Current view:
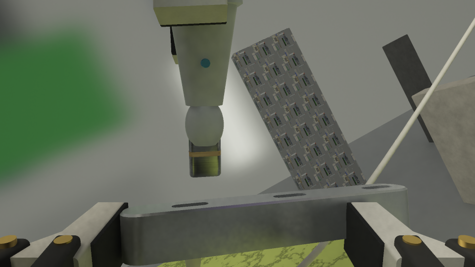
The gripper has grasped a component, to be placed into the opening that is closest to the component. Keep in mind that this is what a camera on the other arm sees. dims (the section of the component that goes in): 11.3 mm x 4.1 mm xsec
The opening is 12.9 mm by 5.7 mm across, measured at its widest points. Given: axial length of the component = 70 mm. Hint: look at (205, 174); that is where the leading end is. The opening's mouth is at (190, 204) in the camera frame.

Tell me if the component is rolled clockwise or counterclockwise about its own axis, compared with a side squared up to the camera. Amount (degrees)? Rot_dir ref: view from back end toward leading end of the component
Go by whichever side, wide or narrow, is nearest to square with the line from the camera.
counterclockwise, 5.3°
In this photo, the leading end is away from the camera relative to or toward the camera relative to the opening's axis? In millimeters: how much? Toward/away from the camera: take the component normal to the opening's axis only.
away, 2.5 mm
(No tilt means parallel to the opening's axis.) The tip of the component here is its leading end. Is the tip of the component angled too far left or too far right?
Too far left
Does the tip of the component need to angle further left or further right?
Further right
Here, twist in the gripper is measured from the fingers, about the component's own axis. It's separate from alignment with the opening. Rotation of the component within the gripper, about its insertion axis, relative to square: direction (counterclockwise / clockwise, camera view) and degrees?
counterclockwise, 7.8°
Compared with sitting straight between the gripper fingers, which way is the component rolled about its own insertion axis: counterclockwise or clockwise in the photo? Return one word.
counterclockwise
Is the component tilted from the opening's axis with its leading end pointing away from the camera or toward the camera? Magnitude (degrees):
away, 15.7°
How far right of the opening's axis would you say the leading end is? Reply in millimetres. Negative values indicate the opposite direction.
+5.9
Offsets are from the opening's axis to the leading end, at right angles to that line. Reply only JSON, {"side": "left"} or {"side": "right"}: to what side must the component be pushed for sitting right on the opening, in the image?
{"side": "left"}
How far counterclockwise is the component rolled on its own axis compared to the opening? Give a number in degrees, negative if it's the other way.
-2.3
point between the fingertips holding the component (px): (196, 40)
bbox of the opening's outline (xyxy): [171, 202, 208, 207]
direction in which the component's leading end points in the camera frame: [-0.01, 0.97, 0.24]
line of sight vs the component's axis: 69.0°
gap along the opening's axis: 10.0 mm
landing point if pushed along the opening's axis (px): (206, 202)
